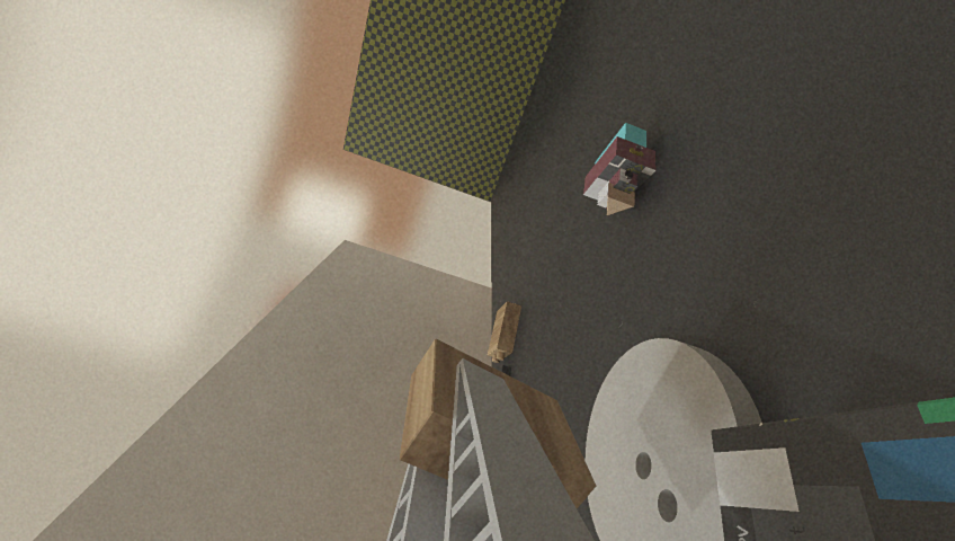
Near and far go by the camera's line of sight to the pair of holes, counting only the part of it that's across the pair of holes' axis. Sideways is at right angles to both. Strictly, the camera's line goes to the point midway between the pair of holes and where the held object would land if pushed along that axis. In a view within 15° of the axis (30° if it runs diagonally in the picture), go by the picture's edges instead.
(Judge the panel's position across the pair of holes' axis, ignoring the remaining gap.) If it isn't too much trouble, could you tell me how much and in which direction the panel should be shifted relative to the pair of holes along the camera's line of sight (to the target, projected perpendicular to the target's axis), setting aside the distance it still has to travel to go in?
4 mm toward the camera

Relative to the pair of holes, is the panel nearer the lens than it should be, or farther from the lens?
Farther

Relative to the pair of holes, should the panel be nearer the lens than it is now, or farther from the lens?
Nearer

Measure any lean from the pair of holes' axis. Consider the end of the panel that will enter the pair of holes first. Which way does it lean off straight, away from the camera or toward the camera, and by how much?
Away from the camera, 11°

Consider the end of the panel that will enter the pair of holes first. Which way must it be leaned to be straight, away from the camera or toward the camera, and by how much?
Toward the camera, 11°

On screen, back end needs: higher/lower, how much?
Lower, 7°

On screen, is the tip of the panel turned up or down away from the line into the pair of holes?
down

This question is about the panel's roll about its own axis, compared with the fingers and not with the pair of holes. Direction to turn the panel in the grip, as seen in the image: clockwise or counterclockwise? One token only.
clockwise
